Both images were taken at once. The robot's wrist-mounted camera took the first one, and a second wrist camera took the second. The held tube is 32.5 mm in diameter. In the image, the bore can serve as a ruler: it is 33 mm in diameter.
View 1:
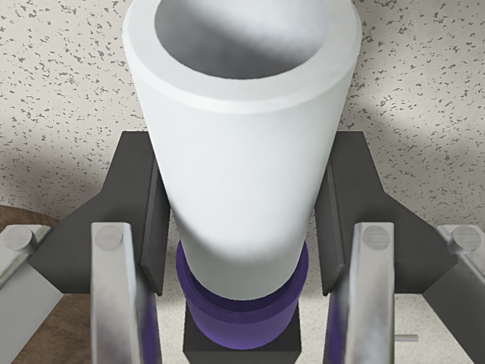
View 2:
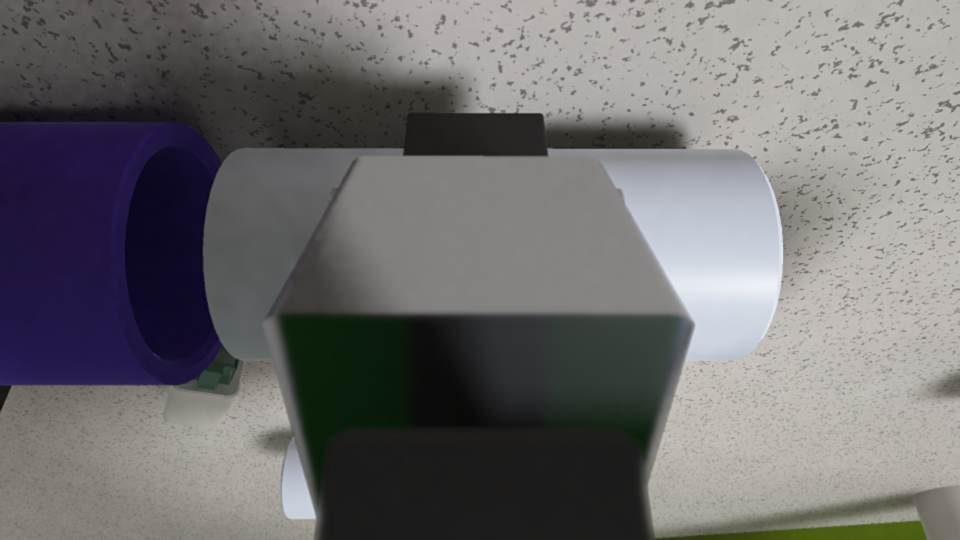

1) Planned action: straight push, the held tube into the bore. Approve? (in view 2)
Yes. It's lined up and straight, so push it straight in.
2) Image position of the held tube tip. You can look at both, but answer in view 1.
(242,243)
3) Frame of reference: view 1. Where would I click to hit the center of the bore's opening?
(242,255)
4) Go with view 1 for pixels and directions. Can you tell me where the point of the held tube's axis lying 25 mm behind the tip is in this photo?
(242,199)
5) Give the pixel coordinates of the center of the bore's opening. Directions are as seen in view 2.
(190,254)
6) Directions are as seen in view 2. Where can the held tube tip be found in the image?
(250,254)
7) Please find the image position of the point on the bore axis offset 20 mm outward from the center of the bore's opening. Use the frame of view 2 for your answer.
(319,254)
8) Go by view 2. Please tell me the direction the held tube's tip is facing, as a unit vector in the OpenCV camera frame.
[-1.00, 0.00, 0.00]
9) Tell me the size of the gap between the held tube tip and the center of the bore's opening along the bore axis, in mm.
9.2
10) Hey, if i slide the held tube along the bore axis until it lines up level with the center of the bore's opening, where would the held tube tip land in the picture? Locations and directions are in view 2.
(191,254)
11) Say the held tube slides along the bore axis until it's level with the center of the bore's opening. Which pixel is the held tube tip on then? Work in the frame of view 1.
(242,255)
